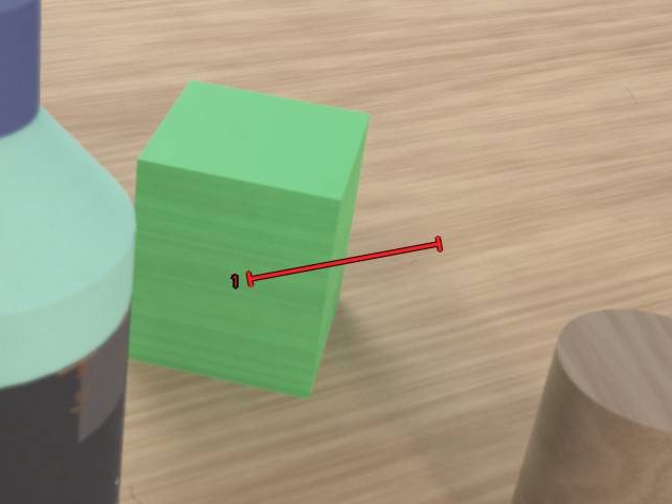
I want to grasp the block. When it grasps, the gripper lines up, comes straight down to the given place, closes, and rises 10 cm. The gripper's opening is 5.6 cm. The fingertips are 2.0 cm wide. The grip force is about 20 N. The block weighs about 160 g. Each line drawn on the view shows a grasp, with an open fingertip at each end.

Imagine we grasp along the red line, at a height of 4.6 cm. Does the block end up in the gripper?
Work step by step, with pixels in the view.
Open fingertips: [249, 279] and [438, 243]
Way in: clear.
The fingers overlap it by 1.8 cm from their tips.
They meet a corner or a slope.
That's too steep for friction to hold.
Answer: No.
